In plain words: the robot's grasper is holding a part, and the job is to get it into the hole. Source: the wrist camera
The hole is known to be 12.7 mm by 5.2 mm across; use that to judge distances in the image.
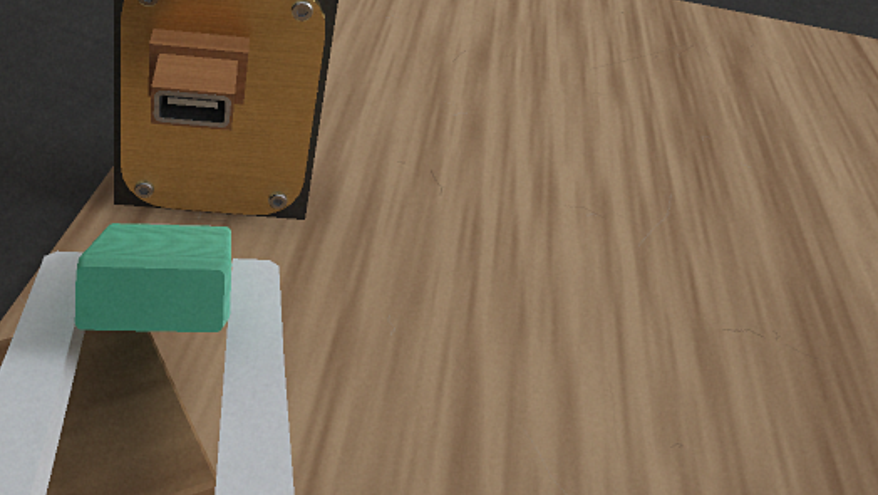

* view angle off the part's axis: 10°
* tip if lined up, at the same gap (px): [173, 228]
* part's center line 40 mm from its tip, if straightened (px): [141, 445]
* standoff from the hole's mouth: 36 mm
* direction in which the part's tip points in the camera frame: [-0.06, -0.06, 1.00]

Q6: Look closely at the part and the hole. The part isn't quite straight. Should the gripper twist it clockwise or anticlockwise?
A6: clockwise

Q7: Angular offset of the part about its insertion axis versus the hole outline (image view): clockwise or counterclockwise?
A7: counterclockwise

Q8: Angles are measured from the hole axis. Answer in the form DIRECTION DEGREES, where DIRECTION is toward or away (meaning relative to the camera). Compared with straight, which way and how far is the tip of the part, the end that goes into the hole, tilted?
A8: away 31

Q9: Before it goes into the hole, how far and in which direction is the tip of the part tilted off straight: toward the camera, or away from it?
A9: 31° away from the camera
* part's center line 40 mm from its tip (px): [153, 291]
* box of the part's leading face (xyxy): [136, 223, 211, 252]
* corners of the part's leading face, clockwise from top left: [136, 223], [211, 225], [210, 252], [136, 250]
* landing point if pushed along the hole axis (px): [192, 118]
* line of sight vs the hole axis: 33°

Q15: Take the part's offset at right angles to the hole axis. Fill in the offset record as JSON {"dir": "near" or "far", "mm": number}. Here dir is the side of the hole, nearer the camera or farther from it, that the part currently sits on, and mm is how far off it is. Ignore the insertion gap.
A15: {"dir": "far", "mm": 2}

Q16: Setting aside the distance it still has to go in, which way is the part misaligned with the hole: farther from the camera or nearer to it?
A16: Farther
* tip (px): [173, 238]

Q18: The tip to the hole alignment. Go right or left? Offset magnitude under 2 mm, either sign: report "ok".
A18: ok

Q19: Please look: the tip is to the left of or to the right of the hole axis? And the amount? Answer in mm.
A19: 0 mm
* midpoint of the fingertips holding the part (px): [164, 267]
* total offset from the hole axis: 2 mm
